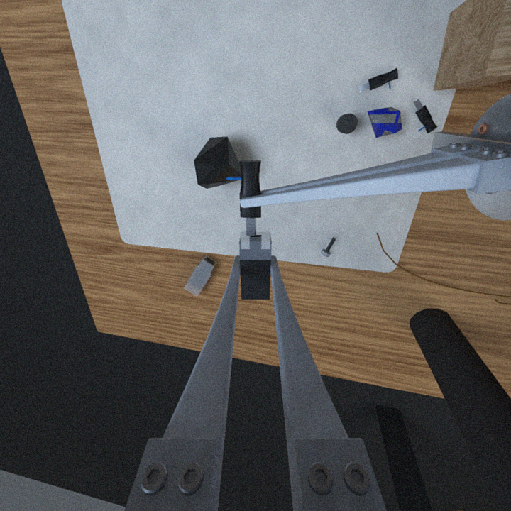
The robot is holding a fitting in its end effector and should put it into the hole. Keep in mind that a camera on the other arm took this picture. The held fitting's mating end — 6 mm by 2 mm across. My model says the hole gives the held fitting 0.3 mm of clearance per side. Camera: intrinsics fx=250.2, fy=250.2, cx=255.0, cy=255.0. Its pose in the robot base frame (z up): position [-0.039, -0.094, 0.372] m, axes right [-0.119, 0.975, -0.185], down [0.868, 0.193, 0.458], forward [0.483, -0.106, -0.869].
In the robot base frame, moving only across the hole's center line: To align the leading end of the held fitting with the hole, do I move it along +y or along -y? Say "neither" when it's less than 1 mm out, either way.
+y
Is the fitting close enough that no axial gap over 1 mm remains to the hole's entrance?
yes
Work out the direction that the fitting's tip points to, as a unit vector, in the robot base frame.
[0.99, 0.13, 0.02]
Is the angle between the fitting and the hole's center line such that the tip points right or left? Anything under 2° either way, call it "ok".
ok
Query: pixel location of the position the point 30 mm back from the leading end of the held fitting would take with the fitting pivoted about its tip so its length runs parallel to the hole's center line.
x=250, y=181
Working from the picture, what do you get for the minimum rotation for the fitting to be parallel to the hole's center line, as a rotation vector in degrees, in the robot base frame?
[0, 1, 0]
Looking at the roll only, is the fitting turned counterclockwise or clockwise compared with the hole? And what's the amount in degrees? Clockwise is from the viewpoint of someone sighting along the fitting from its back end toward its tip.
Hard to tell from this view: somewhere between 13° clockwise and 32° counterclockwise. I'd look again from closer, or from another side.
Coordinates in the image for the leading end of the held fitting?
x=250, y=235
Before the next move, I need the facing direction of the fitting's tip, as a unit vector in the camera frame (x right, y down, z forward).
[0.00, 0.89, 0.45]
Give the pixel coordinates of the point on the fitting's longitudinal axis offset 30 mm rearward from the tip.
x=250, y=181
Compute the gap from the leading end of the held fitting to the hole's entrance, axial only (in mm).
0 mm
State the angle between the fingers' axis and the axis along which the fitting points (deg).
80°
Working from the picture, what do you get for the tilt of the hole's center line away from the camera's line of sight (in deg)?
67°
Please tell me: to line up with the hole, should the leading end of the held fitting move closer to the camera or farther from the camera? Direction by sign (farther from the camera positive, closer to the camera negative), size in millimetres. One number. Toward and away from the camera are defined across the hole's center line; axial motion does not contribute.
-1
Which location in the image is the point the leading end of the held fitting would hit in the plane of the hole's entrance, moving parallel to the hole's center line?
x=250, y=235
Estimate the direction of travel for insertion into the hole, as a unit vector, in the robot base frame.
[0.99, 0.12, 0.00]
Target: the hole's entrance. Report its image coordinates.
x=255, y=236
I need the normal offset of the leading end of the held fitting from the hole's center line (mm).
3 mm
